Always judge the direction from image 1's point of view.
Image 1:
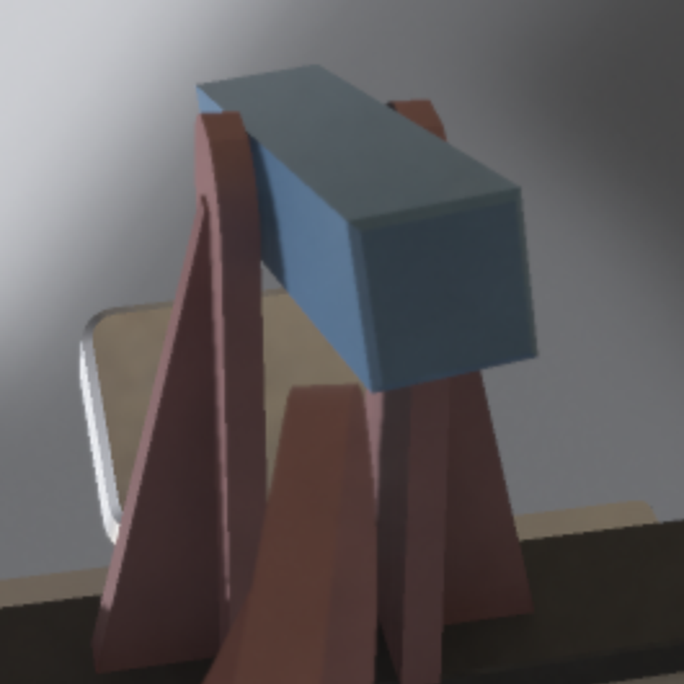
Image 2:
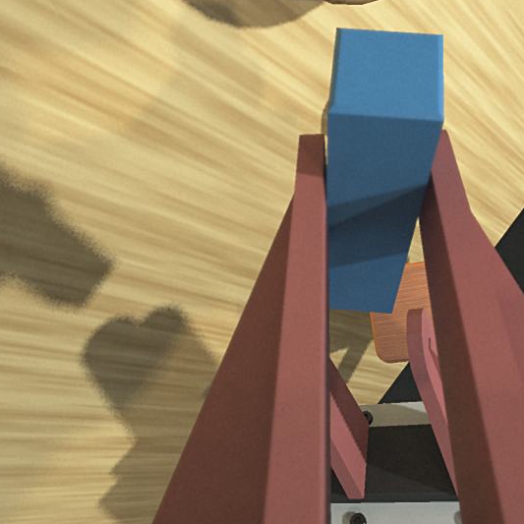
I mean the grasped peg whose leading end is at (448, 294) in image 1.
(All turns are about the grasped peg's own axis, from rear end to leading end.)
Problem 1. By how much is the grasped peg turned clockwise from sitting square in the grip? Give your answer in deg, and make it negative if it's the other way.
-6
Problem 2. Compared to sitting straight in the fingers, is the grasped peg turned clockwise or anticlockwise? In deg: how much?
anticlockwise, 6°
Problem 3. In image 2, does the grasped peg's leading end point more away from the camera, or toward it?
away
